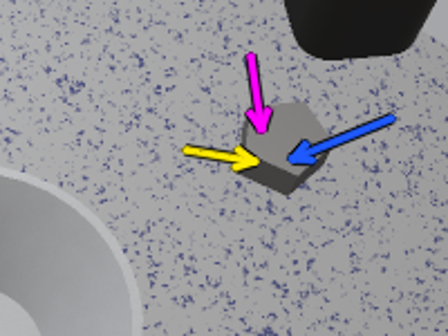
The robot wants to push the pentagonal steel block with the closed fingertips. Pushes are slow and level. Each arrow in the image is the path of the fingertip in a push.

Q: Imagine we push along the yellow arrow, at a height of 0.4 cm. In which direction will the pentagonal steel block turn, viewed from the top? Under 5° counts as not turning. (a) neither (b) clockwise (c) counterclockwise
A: c
